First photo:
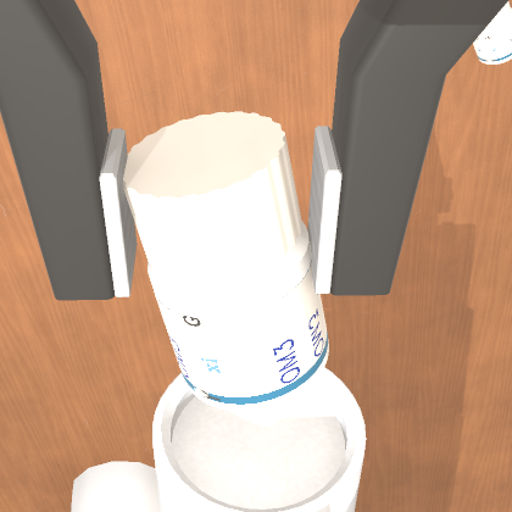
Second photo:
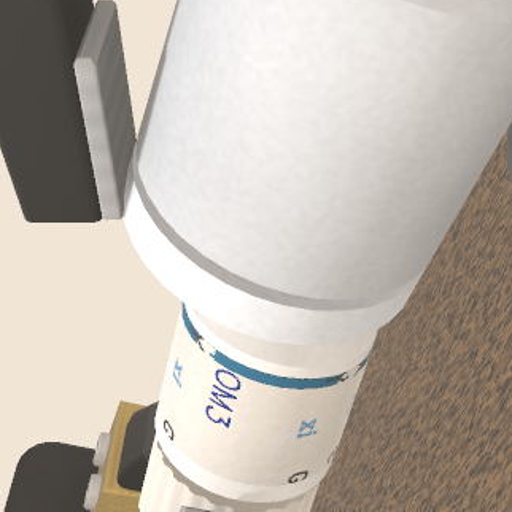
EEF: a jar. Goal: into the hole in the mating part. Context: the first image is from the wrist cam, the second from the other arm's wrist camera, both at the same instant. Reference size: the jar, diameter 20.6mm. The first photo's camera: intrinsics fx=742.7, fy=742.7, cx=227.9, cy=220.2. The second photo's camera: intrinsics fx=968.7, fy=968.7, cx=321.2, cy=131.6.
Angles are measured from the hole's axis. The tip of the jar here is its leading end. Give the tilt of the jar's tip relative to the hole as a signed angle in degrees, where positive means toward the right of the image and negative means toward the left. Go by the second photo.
-7°

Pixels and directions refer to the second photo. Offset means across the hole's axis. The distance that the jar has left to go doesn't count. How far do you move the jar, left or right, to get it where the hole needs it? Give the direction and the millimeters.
4 mm left

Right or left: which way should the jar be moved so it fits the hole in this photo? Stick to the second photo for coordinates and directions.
left

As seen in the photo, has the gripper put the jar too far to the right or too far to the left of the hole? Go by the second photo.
It has put it too far to the right.

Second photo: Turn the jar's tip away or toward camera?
toward

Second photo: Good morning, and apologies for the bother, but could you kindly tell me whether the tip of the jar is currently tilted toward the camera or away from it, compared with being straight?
Away
